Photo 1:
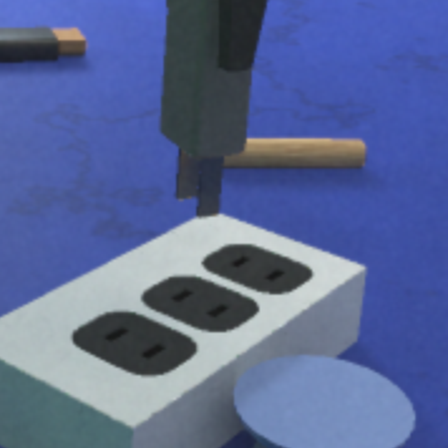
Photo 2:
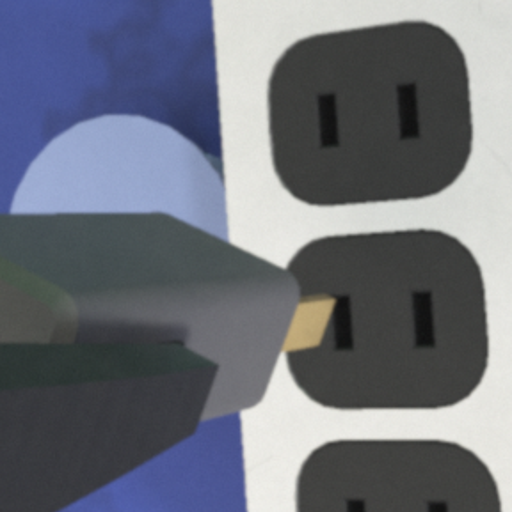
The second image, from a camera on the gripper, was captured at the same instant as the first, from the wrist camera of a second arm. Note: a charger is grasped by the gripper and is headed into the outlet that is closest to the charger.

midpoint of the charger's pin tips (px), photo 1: (196, 207)
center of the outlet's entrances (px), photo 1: (199, 302)
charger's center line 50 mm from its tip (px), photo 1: (209, 33)
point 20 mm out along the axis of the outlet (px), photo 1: (204, 239)
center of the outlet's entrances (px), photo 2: (380, 320)
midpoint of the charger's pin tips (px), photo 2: (281, 299)
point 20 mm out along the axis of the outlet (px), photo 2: (321, 330)
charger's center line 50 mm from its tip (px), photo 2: (47, 328)
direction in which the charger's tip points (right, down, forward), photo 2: [0.50, 0.00, 0.86]
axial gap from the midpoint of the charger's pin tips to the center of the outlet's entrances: 31.5 mm
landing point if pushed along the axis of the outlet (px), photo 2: (379, 286)
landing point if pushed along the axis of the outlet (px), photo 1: (189, 308)
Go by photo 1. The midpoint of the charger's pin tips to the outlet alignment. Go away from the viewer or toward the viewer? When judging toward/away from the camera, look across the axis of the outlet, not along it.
away
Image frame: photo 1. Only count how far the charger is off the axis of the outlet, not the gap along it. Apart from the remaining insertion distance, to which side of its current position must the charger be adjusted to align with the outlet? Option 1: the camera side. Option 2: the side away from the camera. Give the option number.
2
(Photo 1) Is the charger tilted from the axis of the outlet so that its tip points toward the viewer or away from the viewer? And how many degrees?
0 deg
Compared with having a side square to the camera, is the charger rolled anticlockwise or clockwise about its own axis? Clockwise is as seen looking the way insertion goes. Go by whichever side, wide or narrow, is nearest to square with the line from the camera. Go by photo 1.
anticlockwise
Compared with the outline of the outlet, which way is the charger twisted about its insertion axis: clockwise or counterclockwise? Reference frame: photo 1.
It's twisted clockwise.
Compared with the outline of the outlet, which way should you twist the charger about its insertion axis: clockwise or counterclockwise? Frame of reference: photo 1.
Twist it counterclockwise.
